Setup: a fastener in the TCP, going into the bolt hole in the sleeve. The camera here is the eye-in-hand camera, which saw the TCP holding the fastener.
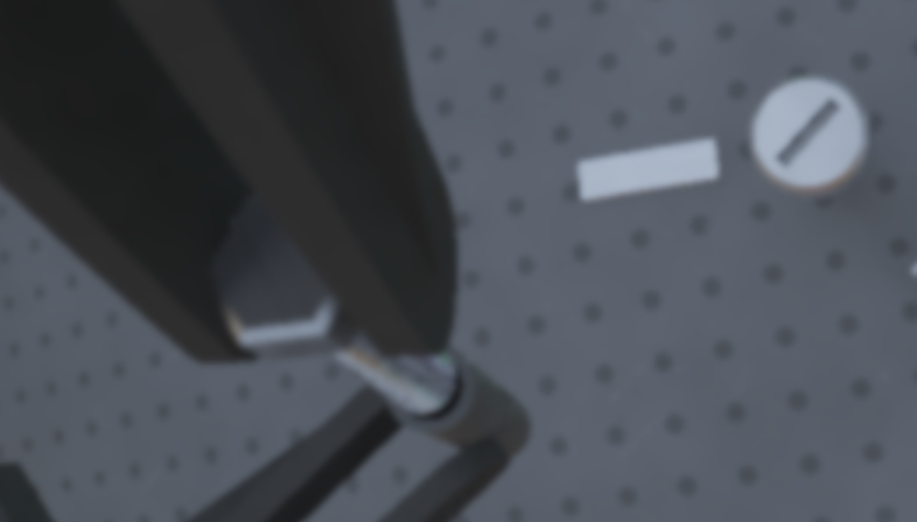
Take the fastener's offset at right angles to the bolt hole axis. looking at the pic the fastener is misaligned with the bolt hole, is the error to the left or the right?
to the right
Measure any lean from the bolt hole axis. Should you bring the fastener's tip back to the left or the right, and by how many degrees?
The left, 4°
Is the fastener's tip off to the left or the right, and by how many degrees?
The right, 4°
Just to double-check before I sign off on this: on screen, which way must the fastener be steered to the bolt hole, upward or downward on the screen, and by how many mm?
Upward, 1.6 mm
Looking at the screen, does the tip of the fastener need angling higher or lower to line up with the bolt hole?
Higher
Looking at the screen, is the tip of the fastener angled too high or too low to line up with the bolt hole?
Too low
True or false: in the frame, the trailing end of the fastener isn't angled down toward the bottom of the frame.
True
